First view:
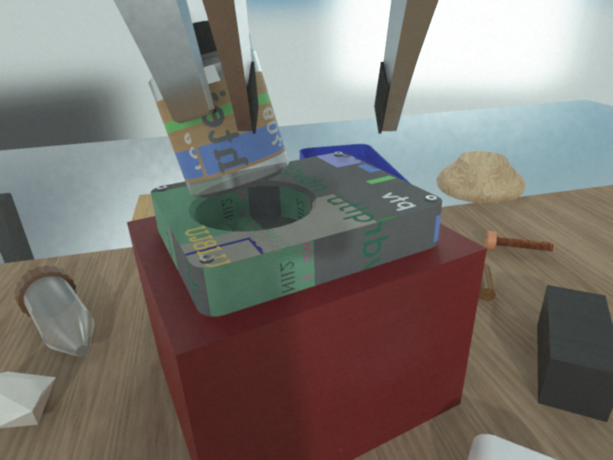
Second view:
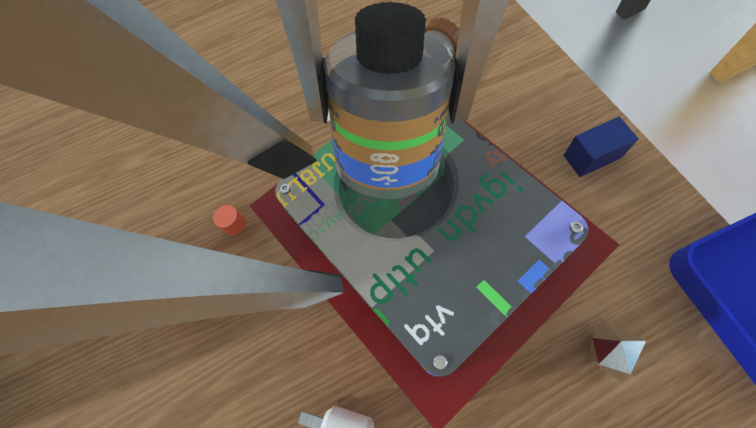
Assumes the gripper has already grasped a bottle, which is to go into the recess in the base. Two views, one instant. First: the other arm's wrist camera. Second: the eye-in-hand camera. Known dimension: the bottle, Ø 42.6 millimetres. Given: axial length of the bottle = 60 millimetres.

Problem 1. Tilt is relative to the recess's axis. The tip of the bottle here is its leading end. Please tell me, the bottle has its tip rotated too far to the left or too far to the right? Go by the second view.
Too far to the left.

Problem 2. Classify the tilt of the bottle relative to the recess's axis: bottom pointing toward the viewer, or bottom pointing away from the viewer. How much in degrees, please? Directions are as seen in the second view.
Toward, 16°

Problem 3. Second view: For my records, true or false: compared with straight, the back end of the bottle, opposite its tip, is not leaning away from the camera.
False

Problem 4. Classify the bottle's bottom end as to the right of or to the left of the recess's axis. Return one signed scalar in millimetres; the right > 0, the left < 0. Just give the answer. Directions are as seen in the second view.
-2.3

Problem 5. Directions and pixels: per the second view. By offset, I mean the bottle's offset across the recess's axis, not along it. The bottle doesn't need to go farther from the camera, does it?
No, it doesn't.
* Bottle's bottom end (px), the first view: (241, 181)
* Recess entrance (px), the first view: (253, 202)
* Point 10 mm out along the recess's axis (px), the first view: (251, 180)
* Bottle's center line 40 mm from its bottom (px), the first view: (208, 84)
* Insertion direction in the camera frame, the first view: [0.03, 0.89, 0.45]
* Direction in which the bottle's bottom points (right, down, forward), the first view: [0.28, 0.92, 0.29]
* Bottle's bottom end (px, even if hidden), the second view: (387, 163)
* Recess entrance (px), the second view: (395, 181)
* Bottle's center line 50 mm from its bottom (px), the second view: (389, 50)
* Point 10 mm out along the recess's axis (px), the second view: (394, 170)
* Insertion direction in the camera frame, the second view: [0.09, 0.38, 0.92]
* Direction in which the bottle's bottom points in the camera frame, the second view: [0.00, 0.63, 0.78]
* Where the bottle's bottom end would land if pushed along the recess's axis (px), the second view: (389, 175)
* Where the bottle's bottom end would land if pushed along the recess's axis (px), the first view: (243, 204)

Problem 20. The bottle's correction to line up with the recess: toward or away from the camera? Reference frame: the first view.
Away

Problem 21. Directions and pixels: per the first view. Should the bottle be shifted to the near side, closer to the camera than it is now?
No

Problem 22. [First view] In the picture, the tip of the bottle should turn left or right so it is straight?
left

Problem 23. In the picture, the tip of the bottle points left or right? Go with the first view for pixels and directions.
right
